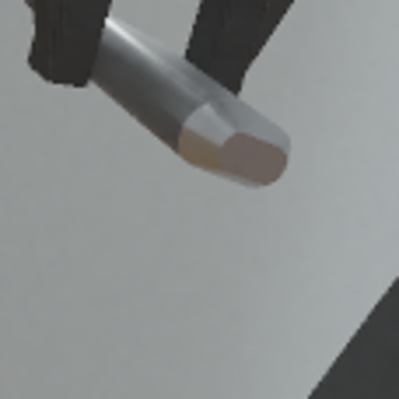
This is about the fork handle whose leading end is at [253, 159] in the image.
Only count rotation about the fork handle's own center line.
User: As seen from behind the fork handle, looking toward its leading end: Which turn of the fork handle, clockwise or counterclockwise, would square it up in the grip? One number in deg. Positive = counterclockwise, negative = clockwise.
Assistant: -11.8

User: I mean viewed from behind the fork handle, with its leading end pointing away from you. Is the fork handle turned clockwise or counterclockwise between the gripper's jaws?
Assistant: counterclockwise
